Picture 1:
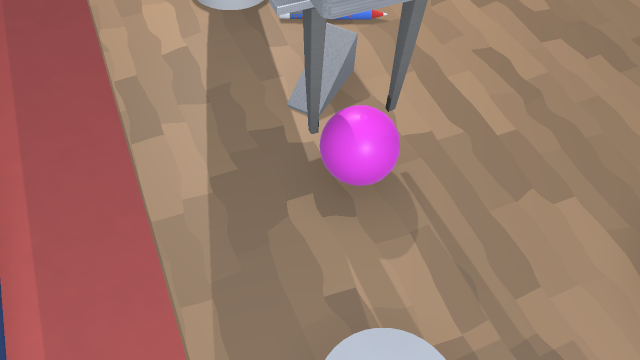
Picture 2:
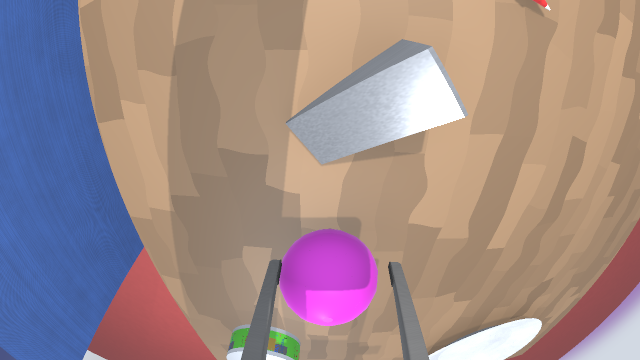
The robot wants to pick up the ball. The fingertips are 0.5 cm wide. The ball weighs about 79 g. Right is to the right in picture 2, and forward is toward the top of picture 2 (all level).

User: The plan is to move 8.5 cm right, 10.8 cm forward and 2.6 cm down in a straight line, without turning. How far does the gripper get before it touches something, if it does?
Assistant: About 8.5 cm
